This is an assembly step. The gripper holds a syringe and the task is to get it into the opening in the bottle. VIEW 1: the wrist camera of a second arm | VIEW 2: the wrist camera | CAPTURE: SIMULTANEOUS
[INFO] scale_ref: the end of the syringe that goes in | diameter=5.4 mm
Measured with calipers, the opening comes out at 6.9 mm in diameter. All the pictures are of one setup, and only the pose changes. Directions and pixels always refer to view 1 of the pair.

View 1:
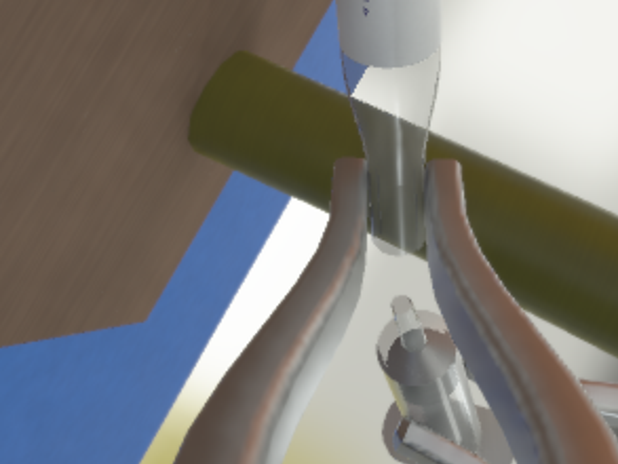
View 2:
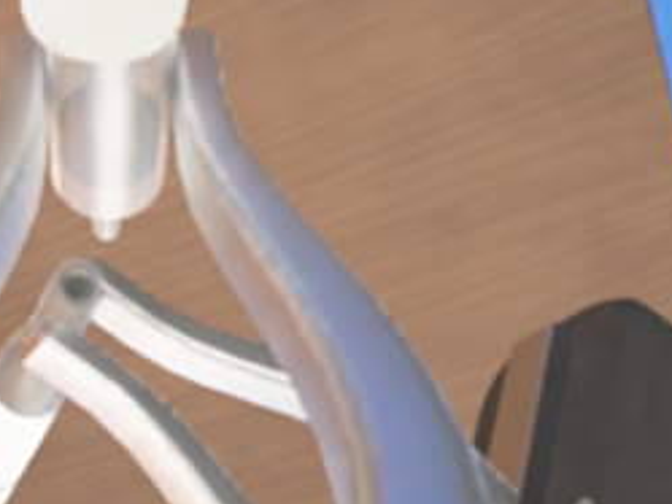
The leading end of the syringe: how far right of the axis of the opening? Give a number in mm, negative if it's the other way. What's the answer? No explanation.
0

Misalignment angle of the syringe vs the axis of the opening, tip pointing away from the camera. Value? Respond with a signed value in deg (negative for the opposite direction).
-12

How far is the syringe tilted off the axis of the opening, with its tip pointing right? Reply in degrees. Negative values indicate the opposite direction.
-8

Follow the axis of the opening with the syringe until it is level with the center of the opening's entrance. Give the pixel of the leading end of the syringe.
(398, 236)

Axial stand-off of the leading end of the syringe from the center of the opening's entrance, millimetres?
20 mm

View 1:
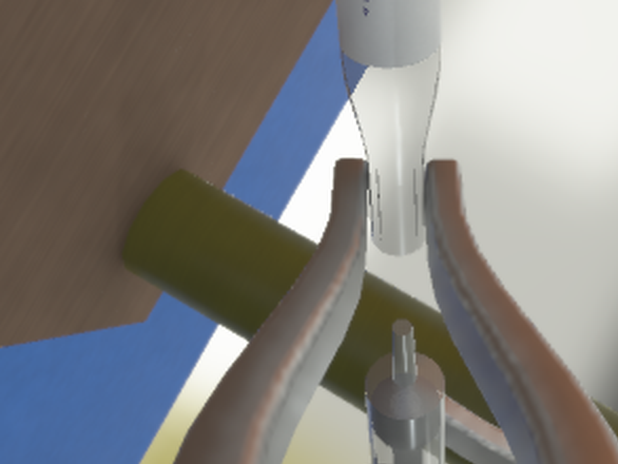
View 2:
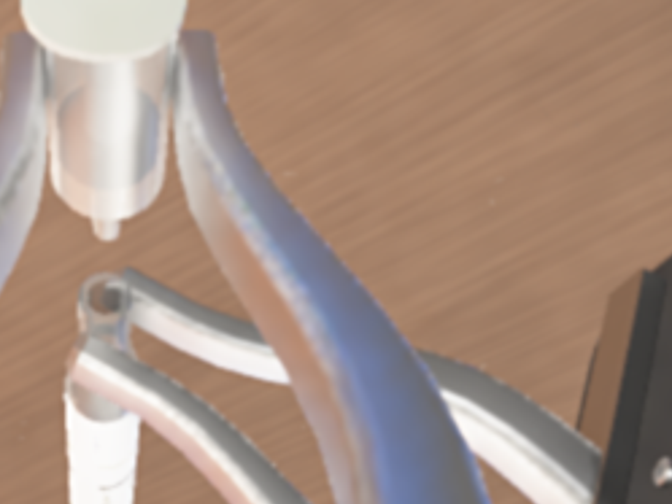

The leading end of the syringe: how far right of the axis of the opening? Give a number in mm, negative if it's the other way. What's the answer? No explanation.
0

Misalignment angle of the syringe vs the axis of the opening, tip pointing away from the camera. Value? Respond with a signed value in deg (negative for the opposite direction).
0

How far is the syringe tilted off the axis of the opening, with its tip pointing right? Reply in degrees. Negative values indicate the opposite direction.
0

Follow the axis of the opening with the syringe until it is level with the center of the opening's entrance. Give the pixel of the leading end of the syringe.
(398, 235)

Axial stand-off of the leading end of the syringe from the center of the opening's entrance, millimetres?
27 mm
